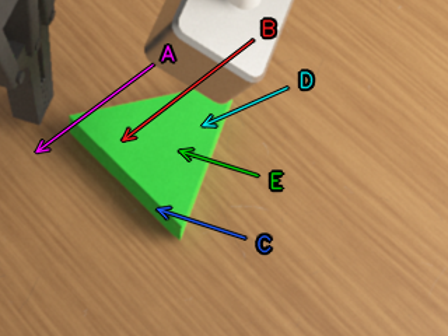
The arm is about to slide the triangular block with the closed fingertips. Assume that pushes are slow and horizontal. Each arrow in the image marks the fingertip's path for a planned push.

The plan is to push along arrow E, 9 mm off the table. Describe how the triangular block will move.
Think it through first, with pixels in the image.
The push goes from [258, 175] to [180, 151].
In the image, it goes mostly left.
The center of mass is at [161, 147].
The push's line passes through the center of mass.
Pushing left, through the center of mass, slides it with almost no turn.
Answer: It slides along with almost no turn.
